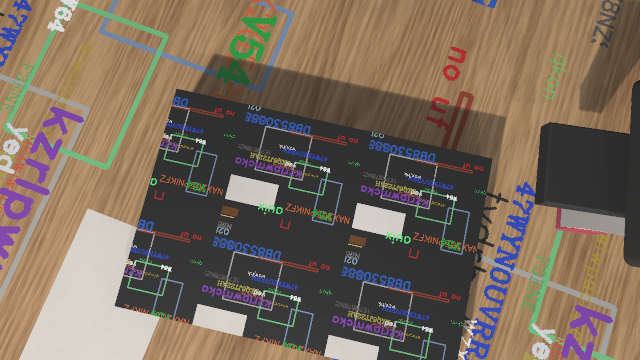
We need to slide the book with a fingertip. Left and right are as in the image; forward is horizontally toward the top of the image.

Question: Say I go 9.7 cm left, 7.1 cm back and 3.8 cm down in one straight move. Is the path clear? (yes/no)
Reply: no
